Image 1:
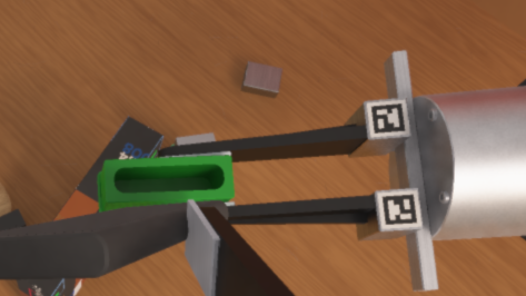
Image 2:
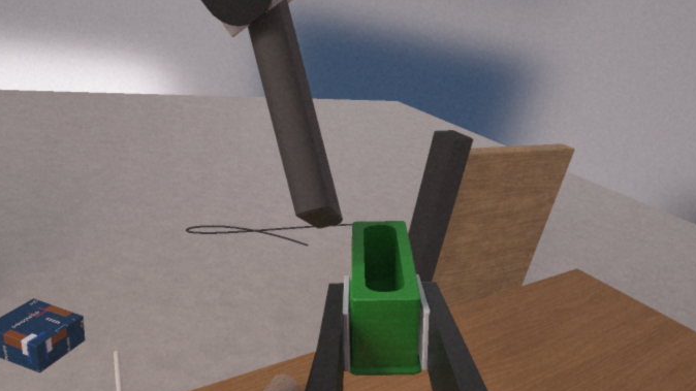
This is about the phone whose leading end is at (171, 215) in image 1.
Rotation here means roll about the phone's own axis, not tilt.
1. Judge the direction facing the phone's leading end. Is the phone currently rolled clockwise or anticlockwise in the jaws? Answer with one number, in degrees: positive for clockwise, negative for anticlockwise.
4
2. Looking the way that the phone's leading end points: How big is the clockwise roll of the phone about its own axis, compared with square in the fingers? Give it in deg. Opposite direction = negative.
-4
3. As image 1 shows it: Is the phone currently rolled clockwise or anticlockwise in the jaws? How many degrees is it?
anticlockwise, 4°
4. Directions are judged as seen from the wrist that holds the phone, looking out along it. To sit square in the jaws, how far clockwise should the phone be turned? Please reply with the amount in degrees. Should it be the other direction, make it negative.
4
